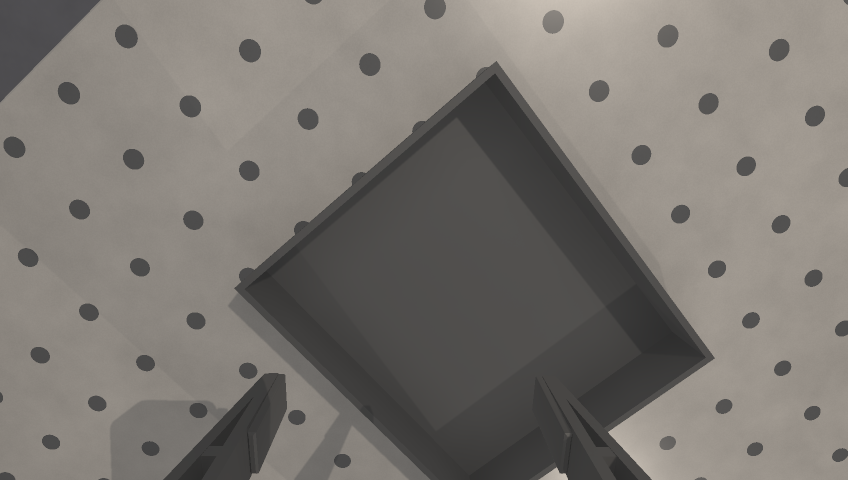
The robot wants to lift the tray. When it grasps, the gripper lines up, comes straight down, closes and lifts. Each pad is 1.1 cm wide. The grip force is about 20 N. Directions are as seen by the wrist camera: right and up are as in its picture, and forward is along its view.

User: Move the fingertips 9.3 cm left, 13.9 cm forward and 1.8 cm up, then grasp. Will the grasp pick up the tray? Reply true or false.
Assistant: true

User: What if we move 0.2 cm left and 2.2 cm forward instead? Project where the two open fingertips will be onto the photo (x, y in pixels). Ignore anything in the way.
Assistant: (302, 366) and (510, 368)

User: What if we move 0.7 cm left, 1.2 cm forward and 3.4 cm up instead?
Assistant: (275, 260) and (499, 264)
